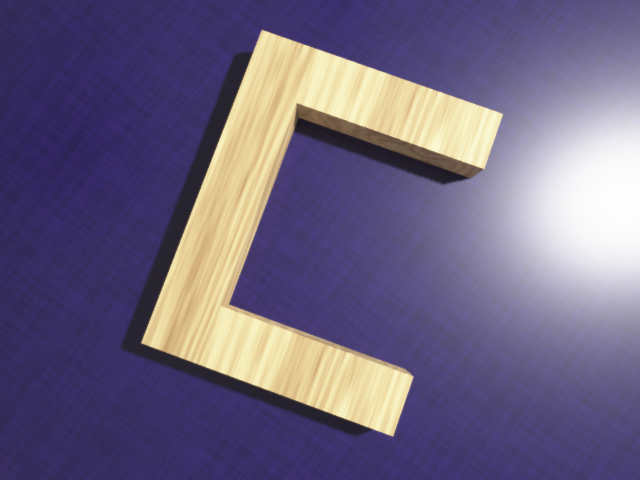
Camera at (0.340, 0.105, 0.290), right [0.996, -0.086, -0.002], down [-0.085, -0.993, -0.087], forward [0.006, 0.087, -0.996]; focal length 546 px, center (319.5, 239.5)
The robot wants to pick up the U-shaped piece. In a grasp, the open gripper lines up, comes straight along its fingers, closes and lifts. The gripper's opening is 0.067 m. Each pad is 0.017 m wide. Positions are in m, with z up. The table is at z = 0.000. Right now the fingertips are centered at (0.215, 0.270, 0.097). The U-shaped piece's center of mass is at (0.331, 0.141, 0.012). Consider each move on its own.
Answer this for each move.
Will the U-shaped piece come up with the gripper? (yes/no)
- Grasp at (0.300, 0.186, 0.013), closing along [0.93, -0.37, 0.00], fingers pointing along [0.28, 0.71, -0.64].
yes
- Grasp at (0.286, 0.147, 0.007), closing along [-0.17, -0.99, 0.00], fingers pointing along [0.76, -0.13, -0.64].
no
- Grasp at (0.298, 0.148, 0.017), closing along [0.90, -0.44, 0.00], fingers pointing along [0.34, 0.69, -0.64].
yes
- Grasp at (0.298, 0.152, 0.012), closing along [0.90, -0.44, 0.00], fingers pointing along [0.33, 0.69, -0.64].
yes
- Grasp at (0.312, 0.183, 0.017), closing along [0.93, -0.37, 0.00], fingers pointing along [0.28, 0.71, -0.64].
yes
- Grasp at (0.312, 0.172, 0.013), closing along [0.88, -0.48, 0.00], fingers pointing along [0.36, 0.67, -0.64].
yes
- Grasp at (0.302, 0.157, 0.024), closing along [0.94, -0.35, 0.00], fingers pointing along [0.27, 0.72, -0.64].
yes
